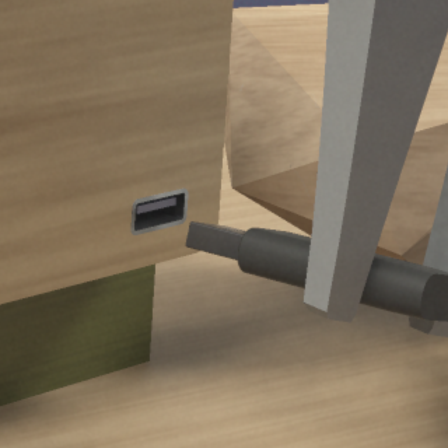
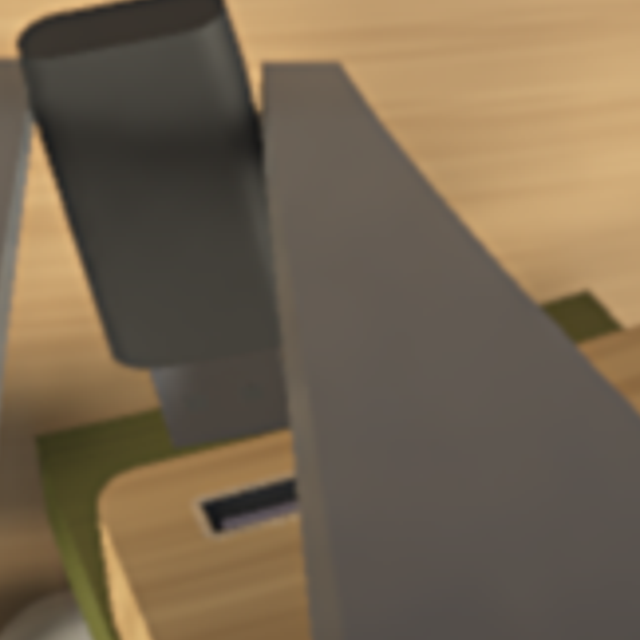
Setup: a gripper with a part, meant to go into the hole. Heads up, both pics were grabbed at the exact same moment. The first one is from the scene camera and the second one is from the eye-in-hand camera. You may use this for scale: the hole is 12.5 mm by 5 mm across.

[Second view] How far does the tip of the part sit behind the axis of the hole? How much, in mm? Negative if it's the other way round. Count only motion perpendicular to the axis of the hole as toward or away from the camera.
1.7
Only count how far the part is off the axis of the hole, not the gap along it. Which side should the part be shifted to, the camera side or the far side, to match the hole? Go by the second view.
The camera side, 1.7 mm.
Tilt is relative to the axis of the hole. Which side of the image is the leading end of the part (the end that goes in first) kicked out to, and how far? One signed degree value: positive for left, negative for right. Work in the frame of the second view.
-8.6°
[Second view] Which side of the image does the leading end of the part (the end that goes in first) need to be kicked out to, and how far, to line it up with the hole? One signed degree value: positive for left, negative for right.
8.6°
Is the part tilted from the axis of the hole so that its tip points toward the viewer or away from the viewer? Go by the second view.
Away
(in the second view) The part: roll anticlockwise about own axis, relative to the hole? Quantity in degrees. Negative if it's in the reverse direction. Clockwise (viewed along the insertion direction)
-16.2
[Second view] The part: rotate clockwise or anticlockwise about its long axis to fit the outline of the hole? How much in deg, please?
16.2 degrees anticlockwise
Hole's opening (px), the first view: (159, 211)
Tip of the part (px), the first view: (205, 236)
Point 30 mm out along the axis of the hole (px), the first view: (289, 256)
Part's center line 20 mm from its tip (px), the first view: (304, 261)
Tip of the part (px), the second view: (235, 423)
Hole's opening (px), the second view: (266, 502)
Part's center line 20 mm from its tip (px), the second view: (190, 268)
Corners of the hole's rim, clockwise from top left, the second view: (197, 502), (318, 470), (336, 501), (213, 534)
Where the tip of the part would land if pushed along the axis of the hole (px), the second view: (240, 492)
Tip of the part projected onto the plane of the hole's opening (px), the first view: (166, 222)
